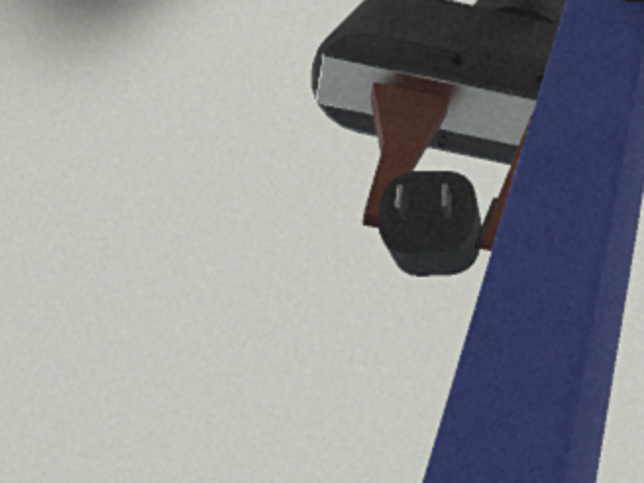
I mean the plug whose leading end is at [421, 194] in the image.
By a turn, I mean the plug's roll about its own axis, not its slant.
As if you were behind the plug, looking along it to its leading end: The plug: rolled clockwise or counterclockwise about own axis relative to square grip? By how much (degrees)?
Clockwise, 13°
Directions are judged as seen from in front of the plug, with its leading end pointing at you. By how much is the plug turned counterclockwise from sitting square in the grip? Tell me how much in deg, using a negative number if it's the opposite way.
13
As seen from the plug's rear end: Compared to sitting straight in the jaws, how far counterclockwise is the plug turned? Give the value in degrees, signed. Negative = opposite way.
-13
